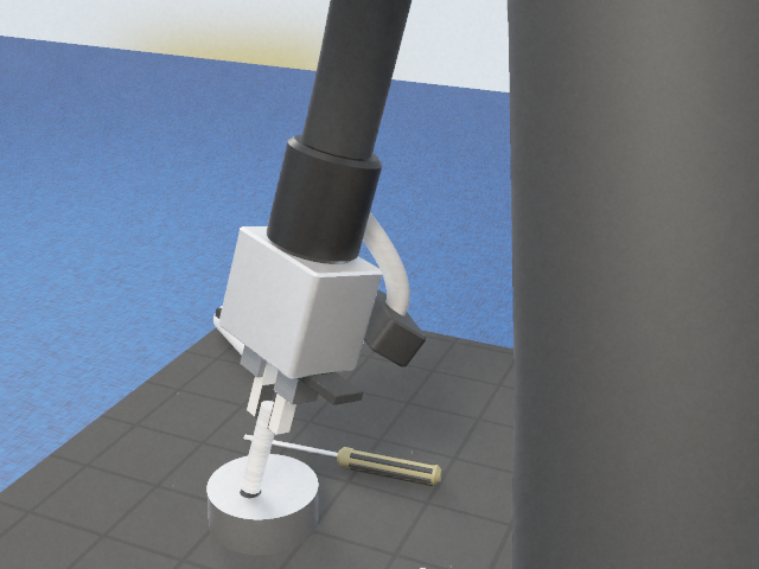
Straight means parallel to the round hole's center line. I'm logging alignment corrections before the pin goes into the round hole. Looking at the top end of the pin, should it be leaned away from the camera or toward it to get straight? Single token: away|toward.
toward
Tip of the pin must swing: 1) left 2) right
2
